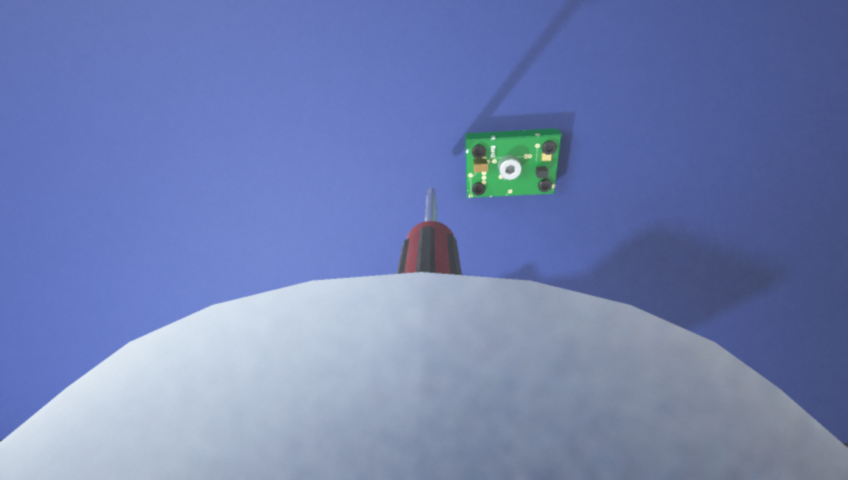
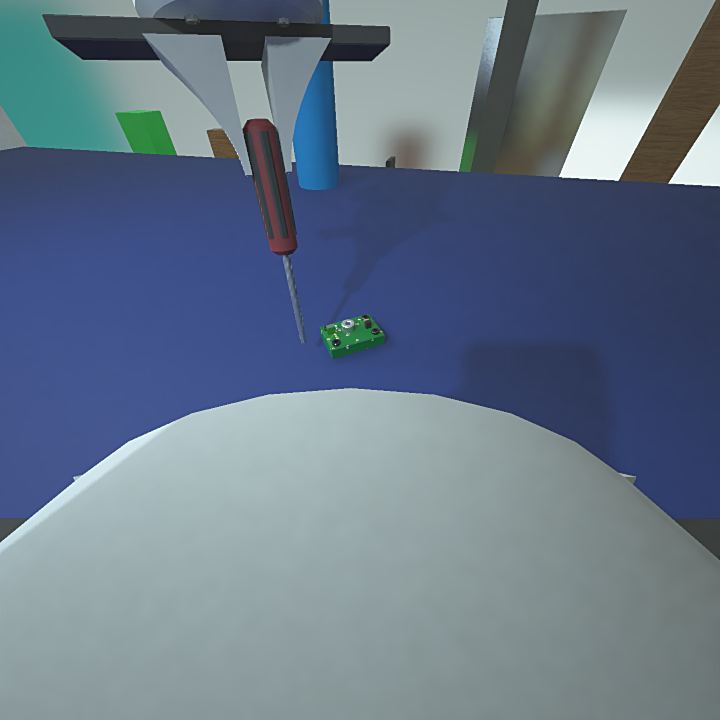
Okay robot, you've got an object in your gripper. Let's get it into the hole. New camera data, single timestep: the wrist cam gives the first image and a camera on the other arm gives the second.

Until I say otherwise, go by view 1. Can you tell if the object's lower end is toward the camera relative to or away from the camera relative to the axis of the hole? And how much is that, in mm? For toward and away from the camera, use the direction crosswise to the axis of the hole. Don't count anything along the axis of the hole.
Away, 3 mm

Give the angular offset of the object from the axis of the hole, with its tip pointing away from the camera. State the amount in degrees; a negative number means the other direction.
11

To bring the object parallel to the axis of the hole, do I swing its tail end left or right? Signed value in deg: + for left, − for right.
3

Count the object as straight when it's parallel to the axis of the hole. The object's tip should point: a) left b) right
b

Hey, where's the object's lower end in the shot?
(431, 191)

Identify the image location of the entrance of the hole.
(510, 170)

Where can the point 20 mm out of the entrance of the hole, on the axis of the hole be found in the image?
(518, 189)

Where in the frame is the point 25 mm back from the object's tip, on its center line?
(431, 207)

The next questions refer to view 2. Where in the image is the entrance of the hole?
(348, 323)

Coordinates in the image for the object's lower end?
(304, 342)

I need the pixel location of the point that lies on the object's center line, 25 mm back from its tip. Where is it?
(297, 309)

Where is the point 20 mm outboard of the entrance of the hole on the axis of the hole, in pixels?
(346, 300)

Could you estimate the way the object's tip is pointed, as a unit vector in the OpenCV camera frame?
[0.07, 0.83, 0.55]

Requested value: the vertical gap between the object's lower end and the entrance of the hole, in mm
1 mm

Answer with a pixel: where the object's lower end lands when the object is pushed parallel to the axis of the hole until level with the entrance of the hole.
(304, 343)

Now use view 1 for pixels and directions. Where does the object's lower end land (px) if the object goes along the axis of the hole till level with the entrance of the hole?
(431, 191)

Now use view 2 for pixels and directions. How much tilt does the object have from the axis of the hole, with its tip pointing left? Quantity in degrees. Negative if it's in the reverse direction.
-1

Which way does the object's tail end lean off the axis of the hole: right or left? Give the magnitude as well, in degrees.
Left, 1 degree
